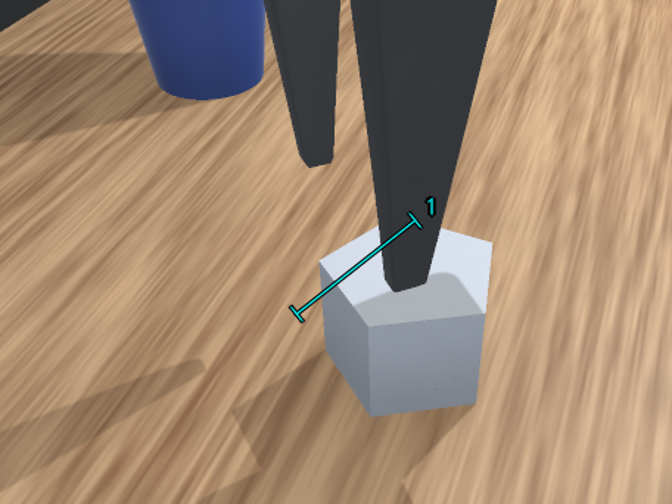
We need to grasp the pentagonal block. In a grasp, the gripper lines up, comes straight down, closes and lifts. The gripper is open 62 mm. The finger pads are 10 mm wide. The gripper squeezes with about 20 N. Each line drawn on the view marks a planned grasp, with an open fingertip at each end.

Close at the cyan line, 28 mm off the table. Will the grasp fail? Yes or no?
No
